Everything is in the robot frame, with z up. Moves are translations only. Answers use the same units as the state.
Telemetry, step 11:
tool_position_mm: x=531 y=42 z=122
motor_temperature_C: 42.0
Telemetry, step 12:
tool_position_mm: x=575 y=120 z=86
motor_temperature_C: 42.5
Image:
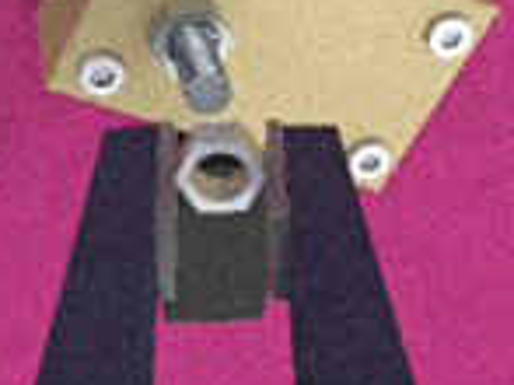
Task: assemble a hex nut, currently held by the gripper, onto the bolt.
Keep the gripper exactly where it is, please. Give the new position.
x=575 y=120 z=86
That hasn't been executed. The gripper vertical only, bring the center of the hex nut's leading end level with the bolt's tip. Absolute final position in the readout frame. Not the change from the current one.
x=575 y=120 z=84
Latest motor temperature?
42.5 C
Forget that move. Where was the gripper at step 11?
x=531 y=42 z=122
